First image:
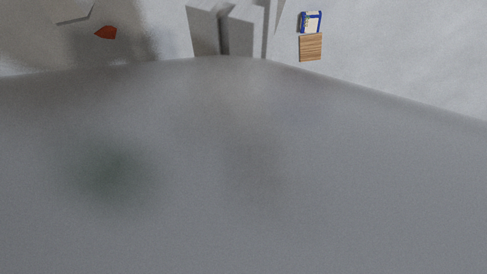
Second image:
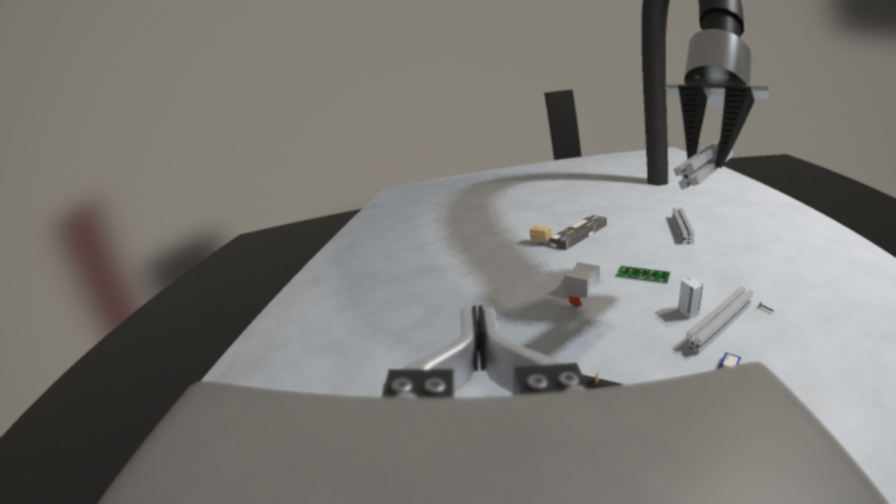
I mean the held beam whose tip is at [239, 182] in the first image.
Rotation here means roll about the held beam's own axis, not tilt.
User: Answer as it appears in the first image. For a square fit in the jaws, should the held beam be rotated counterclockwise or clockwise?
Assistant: Counterclockwise
